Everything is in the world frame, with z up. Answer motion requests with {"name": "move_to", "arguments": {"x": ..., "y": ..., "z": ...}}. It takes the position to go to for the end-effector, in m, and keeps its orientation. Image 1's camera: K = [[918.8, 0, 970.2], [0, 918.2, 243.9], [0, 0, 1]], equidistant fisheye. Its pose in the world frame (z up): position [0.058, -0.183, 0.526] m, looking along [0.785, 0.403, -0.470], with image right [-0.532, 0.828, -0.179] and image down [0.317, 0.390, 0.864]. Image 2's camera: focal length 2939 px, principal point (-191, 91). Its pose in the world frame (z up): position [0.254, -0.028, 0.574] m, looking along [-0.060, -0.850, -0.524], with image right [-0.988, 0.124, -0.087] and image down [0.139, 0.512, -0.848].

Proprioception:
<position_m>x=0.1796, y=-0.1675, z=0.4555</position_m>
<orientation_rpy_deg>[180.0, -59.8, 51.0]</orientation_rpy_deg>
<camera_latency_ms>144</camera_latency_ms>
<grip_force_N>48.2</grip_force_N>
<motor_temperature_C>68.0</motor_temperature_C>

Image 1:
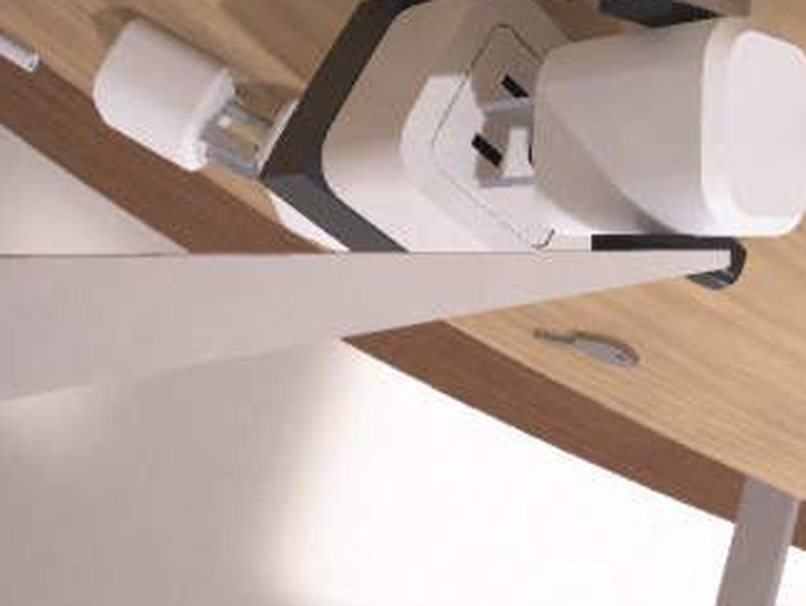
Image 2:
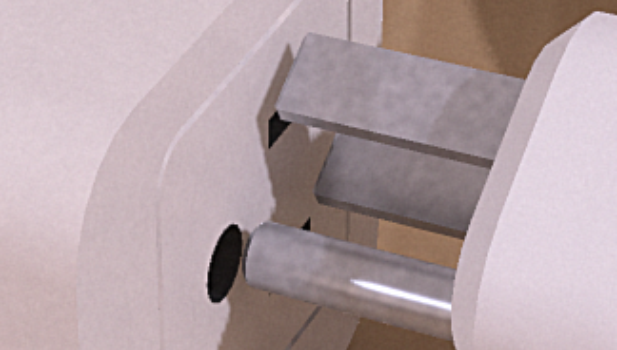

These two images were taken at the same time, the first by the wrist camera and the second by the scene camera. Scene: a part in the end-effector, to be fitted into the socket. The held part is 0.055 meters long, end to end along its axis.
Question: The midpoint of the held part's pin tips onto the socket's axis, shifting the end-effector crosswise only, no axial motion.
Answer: {"name": "move_to", "arguments": {"x": 0.1801, "y": -0.1669, "z": 0.4521}}
